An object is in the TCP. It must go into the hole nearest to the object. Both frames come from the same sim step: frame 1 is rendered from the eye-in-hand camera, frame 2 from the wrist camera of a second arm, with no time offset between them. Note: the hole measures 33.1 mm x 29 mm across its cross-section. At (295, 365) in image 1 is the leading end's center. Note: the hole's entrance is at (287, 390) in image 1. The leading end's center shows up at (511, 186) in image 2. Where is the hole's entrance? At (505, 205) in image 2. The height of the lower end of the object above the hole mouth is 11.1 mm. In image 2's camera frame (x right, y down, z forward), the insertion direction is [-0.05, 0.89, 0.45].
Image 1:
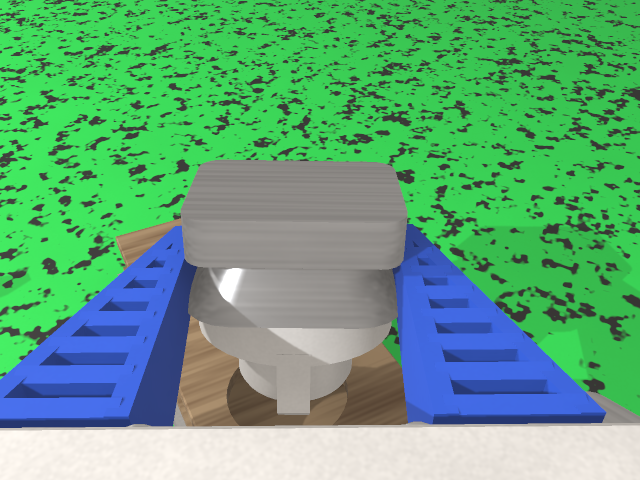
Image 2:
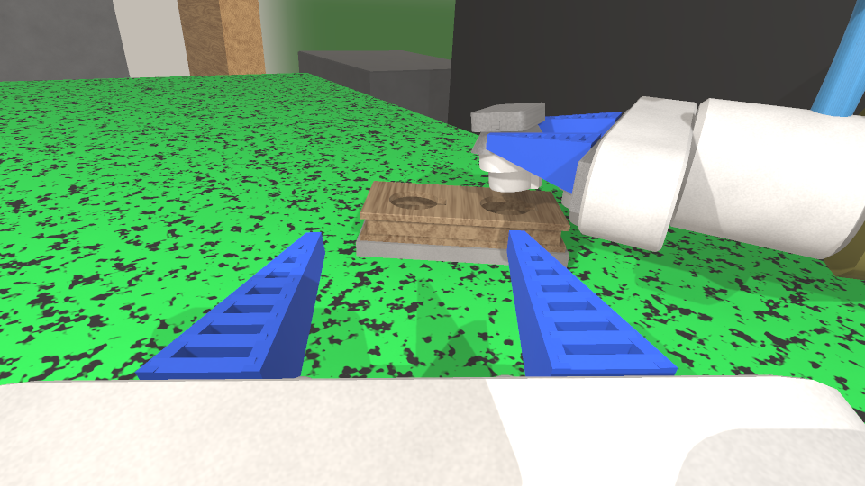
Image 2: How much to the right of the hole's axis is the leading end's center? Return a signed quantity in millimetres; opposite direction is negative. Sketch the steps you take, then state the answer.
Leading end at (511, 186), hole at (505, 205)
Gap along the axis ≈ 11.1 mm
Pushed straight in, it lands at (509, 204)
Its miss has a component of 4.1 px to the right
Scale that way ≈ 1.74 px/mm
Offset = 4.1 / 1.74 = 2.4 mm
Final answer: 2.4

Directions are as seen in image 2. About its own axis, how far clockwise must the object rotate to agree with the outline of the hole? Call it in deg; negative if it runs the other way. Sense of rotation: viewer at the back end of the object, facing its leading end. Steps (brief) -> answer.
Across its leading end, its midline runs from (488, 185) to (535, 187)
Matched to the hole, that would run from (487, 188) to (536, 184)
So it's rolled about 27° clockwise
Final answer: -27

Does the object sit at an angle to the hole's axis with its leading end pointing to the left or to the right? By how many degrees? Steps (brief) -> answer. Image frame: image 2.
Leading end at (511, 186)
30 mm back along its center line: (509, 133)
If it were straight, that would be at (518, 134)
The difference has a component of 9.0 px to the left
At about 1.86 px/mm, that's 9.0 / 1.86 = 4.8 mm
Its back end leans asin(4.8 / 30) = 9° that way, so its leading end points to the right
Final answer: Right, 9°

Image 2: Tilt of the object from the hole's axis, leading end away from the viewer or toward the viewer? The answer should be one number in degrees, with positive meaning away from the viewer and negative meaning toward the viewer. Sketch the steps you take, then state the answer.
If it were straight, the object would be seen about 71° from end-on
It's seen about 75° from end-on
Its back end leans 75 - 71 = 4° away from the viewer, so its leading end points toward the viewer
Final answer: -4

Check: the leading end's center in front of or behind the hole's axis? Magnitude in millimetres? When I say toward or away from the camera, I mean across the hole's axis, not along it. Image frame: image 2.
Behind, 1.7 mm

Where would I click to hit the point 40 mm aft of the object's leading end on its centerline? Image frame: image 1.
(295, 204)

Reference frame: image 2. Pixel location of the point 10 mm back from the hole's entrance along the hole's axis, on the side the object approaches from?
(507, 188)

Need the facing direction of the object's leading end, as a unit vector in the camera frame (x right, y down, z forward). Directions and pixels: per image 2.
[0.09, 0.93, 0.35]

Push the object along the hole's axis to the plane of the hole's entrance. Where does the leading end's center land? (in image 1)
(297, 396)
